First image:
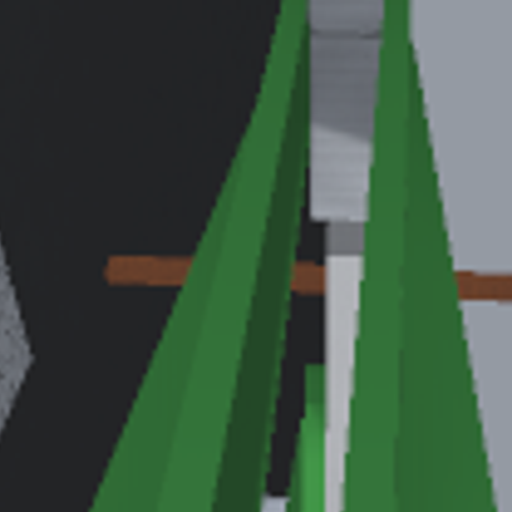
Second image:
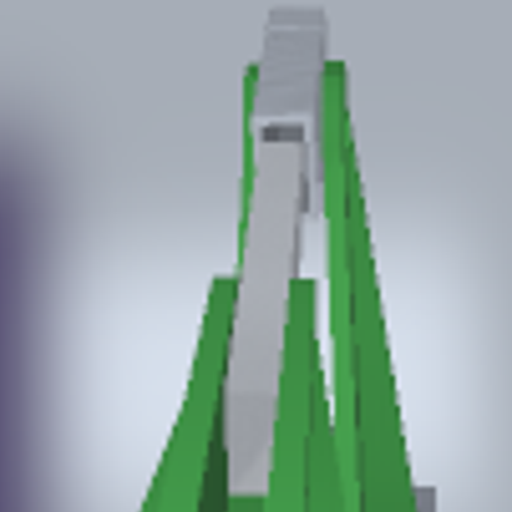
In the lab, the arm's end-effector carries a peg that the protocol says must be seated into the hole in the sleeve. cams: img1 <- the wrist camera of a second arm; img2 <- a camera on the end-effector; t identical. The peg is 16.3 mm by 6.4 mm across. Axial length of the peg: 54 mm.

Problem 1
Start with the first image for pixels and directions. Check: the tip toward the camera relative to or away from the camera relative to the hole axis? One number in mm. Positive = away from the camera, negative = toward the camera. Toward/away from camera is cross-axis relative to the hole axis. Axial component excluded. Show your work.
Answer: The first image: tip at (350, 221), hole at (350, 182)
The second image: tip at (281, 188), hole at (286, 170)
Let g be the gap along the axis, d the offset away from the first image's camera, and s the offset to the right in the first image
s ≈ 0.1 mm
In the first image it looks 5.4 mm out along the axis: 0.85 g - 0.52 d = 5.4
In the second image it looks 2.8 mm out along the axis: 0.57 g - 0.82 d + 0.09 s = 2.8
Solving: g = 7.4 mm, d = 1.8 mm
=> 1.8

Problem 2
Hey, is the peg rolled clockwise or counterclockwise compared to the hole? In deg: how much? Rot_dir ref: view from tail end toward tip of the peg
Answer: clockwise, 3 degrees

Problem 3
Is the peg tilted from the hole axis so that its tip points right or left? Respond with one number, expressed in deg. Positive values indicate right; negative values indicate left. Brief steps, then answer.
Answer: Tip at (350, 221)
30 mm back along its center line: (348, 392)
If it were straight, that would be at (350, 394)
The difference has a component of 2.1 px left
At about 6.66 px/mm, that's 2.1 / 6.66 = 0.3 mm
Its tail end leans asin(0.3 / 30) = 1° that way, so its tip points right
=> 1
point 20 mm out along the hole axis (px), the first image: (349, 303)
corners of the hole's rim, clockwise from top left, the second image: (260, 125), (304, 124), (310, 213), (268, 214)
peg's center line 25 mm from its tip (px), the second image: (269, 293)
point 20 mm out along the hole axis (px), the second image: (275, 249)
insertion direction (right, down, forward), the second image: [0.05, -0.53, 0.85]
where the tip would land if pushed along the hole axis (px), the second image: (285, 161)
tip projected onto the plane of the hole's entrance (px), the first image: (351, 176)
